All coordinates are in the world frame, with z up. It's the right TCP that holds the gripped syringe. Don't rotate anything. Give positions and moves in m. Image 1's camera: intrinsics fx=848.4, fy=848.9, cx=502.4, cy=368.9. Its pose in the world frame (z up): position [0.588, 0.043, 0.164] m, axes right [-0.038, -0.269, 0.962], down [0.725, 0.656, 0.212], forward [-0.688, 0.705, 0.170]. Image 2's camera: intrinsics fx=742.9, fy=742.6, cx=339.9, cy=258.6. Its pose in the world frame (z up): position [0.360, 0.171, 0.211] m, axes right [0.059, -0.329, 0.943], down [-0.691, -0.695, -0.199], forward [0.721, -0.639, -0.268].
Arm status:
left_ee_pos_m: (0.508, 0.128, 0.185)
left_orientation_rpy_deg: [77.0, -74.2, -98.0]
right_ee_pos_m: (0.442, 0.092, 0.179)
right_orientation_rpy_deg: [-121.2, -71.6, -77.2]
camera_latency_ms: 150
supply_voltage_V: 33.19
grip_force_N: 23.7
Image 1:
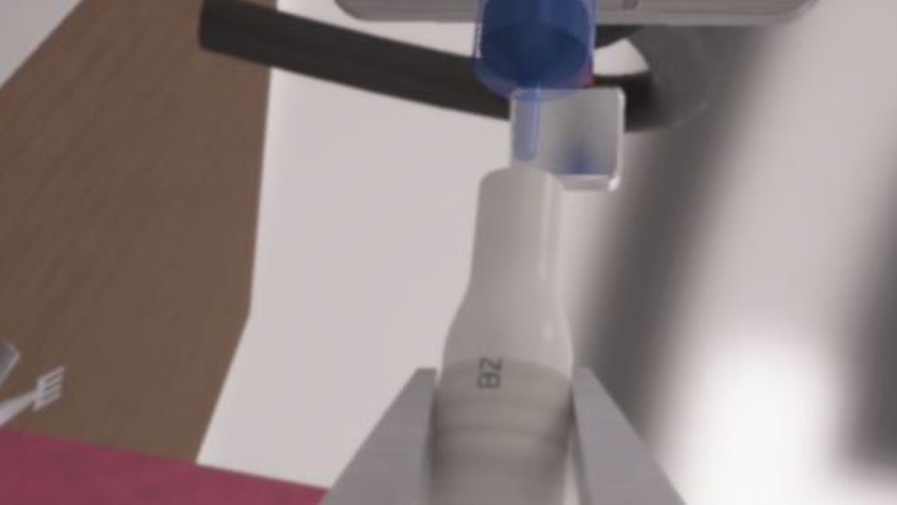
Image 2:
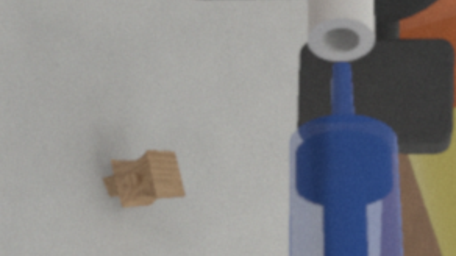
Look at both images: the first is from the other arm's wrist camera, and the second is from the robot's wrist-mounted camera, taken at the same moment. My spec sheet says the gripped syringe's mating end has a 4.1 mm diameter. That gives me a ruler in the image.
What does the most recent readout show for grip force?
23.7 N
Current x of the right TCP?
0.442 m
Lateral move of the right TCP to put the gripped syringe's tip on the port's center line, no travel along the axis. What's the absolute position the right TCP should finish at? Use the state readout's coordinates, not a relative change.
(0.442, 0.092, 0.179)
